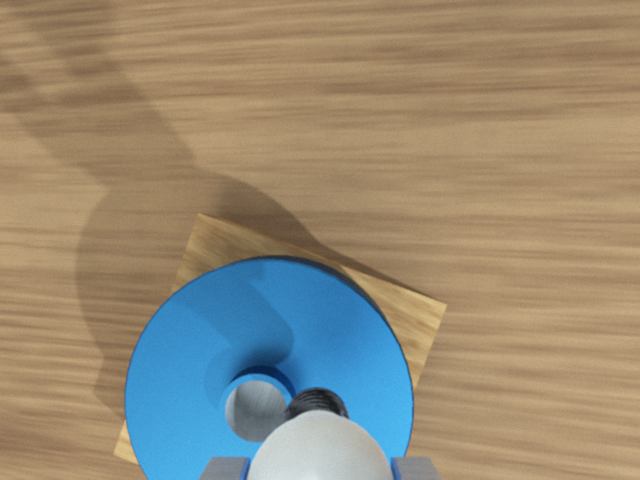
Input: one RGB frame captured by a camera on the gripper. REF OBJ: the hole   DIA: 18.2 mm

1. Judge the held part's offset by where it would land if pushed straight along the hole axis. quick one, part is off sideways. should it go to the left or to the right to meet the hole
to the left
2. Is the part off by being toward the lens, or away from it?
Toward the lens, 8.5 mm.
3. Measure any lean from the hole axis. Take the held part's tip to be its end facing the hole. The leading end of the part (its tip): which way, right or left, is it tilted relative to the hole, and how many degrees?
Left, 3°
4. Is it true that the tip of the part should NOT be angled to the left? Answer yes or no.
yes
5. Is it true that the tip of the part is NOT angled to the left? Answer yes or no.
no
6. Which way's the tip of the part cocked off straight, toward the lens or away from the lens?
Away
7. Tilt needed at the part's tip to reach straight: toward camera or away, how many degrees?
Toward, 2°
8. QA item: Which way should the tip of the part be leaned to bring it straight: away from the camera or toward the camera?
The tip should be leaned 2° toward the camera.
